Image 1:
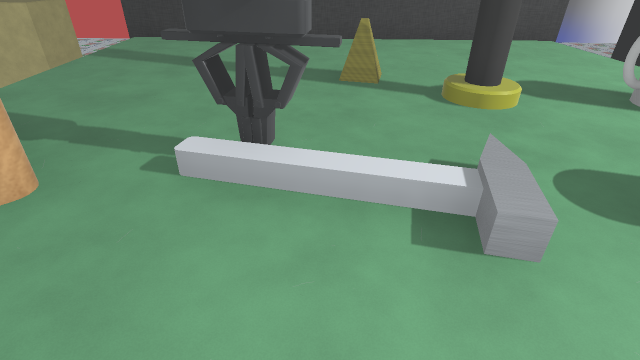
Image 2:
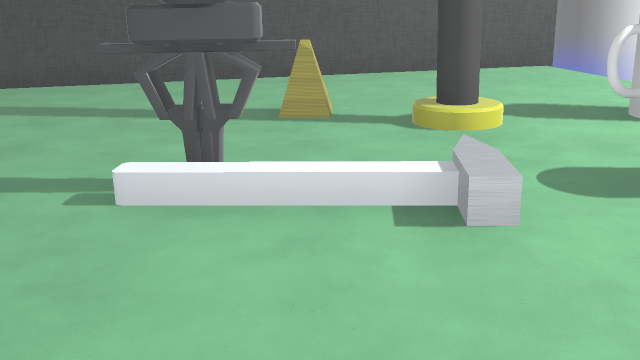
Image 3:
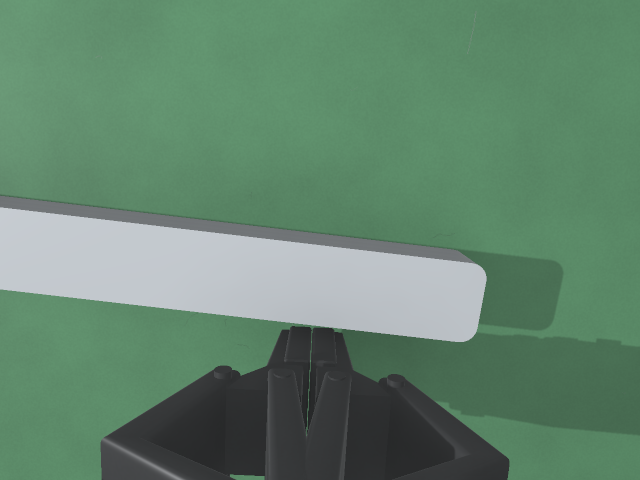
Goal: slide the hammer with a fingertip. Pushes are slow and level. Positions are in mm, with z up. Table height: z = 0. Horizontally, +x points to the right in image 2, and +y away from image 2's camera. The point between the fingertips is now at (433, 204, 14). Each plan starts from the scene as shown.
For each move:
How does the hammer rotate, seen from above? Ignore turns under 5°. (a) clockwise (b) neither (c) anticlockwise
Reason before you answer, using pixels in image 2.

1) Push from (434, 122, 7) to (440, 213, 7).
Center of mass: (456, 179)
Path: (184, 215) to (219, 172)
Looking along the push, its line passes 159 mm left of the center of mass.
Pushing on the left turns it clockwise.
Answer: a

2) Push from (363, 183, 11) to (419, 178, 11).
Center of mass: (456, 179)
Path: (94, 181) to (178, 182)
Looking along the push, its line passes 1 mm left of the center of mass.
That leaves almost no lever to turn it.
Answer: b

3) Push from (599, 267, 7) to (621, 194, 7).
Center of mass: (456, 179)
Path: (432, 151) to (484, 175)
Looking along the push, its line passes 34 mm left of the center of mass.
Pushing on the left turns it clockwise.
Answer: a

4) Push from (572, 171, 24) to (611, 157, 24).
Center of mass: (456, 179)
Path: (416, 160) to (485, 165)
The line of the push goes through the center of mass.
That leaves almost no lever to turn it.
Answer: b

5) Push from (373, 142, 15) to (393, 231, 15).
Center of mass: (456, 179)
Path: (87, 193) to (157, 156)
Looking along the push, its line passes 213 mm left of the center of mass.
Pushing on the left turns it clockwise.
Answer: a
